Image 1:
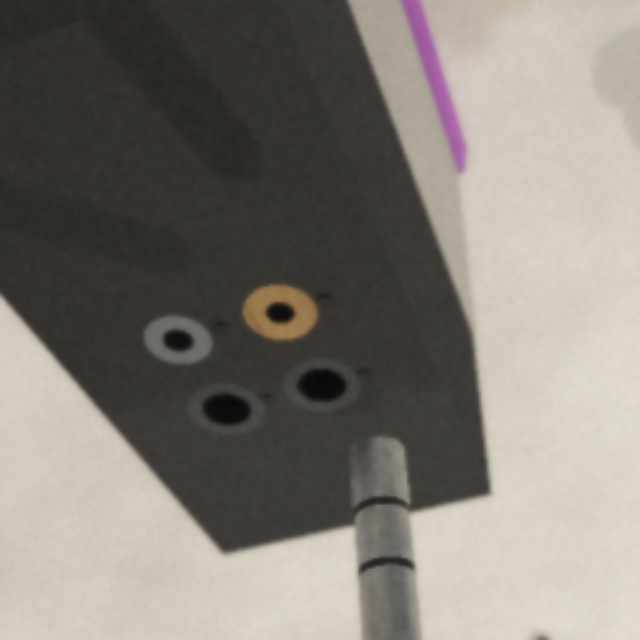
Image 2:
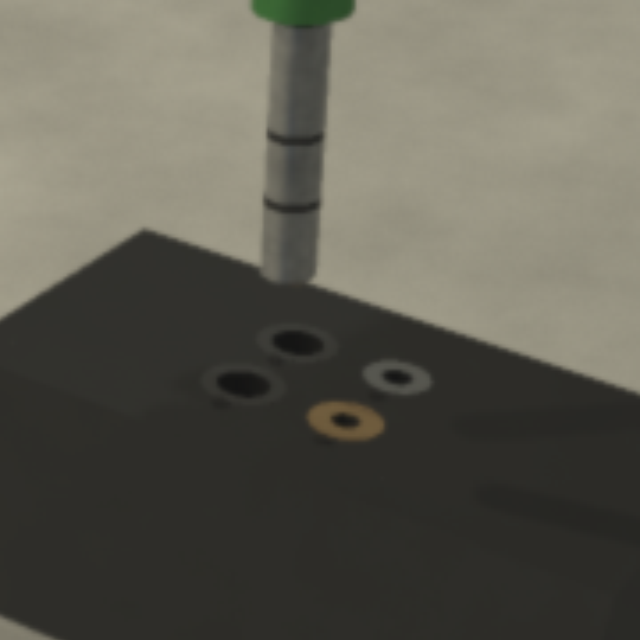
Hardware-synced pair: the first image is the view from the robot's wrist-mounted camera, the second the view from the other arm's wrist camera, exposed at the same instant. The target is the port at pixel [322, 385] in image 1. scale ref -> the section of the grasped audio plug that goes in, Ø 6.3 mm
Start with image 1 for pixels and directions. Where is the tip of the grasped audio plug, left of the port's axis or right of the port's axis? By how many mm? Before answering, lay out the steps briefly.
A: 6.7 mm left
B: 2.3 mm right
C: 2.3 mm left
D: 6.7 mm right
Tip at (376, 445), port at (322, 385)
Gap along the axis ≈ 20.5 mm
Pushed straight in, it lands at (372, 322)
Its miss has a component of 50.9 px right
Scale that way ≈ 7.6 px/mm
Offset = 50.9 / 7.6 = 6.7 mm
Answer: D
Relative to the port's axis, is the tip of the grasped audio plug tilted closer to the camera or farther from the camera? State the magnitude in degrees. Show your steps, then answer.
If it were straight, the grasped audio plug would be seen about 50° from end-on
It's seen about 55° from end-on
Its back end leans 55 - 50 = 5° farther from the camera, so its tip points closer to the camera
Answer: 5° closer
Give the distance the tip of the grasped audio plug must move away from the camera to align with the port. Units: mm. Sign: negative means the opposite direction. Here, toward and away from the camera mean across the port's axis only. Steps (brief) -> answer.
Image 1: tip at (376, 445), port at (322, 385)
Image 2: tip at (288, 279), port at (243, 384)
Let g be the gap along the axis, d the offset away from image 1's camera, and s the offset to the right in image 1
s ≈ 6.7 mm
In image 1 it looks 6.8 mm out along the axis: 0.73 g + 0.68 d - 0.02 s = 6.8
In image 2 it looks 3.4 mm across the axis (right is positive): -0.7 d - 0.72 s = 3.4
Solving: g = 20.4 mm, d = -11.7 mm
Answer: 11.7
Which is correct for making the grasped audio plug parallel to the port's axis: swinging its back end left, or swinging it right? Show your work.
Tip at (376, 445)
20 mm back along its center line: (389, 600)
If it were straight, that would be at (380, 593)
The difference has a component of 8.8 px right
At about 9.57 px/mm, that's 8.8 / 9.57 = 0.9 mm
Its back end leans asin(0.9 / 20) = 3° that way, so its tip points left
Answer: left
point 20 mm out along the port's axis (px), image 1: (320, 503)
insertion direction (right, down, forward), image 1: [-0.06, -0.79, 0.61]
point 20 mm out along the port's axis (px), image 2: (264, 231)
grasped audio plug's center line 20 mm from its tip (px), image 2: (297, 103)
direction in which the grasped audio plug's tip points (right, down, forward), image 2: [0.01, 0.79, 0.61]
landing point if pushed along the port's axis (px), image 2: (265, 439)
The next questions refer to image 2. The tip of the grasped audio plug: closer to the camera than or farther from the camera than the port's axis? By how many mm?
13.0 mm closer
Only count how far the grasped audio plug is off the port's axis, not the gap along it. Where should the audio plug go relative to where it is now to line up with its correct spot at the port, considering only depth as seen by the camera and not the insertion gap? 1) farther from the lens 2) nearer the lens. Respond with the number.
1
